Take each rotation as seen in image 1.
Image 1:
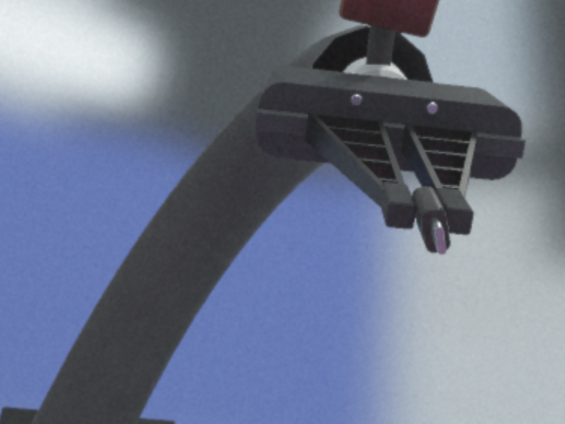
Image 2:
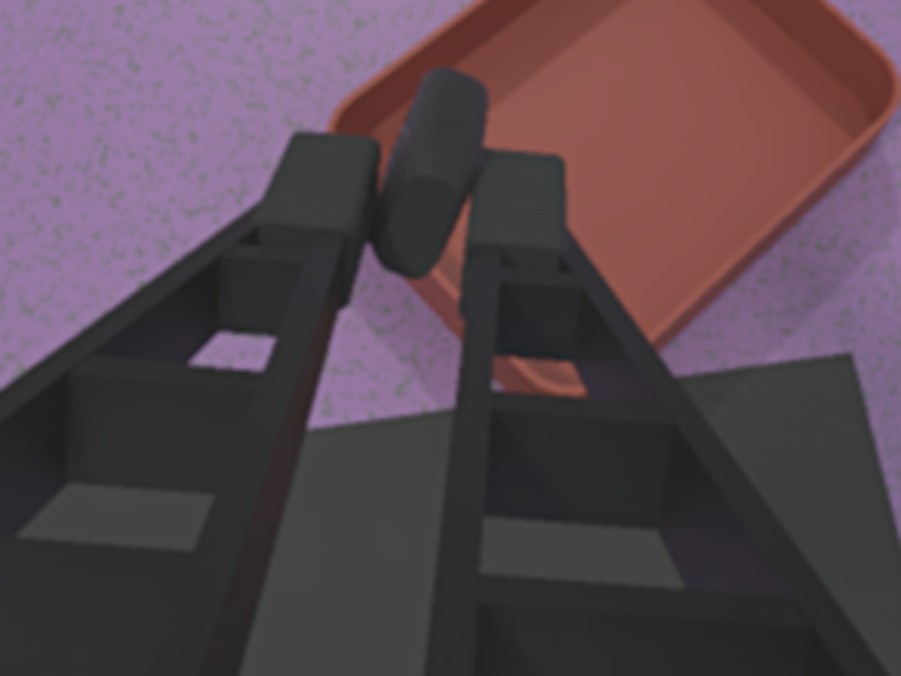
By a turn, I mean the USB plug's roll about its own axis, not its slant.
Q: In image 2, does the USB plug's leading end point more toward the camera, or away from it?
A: Away

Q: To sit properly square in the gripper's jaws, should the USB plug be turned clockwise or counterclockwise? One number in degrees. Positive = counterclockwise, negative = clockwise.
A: -17

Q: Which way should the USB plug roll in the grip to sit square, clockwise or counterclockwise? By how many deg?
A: Clockwise, 17 degrees
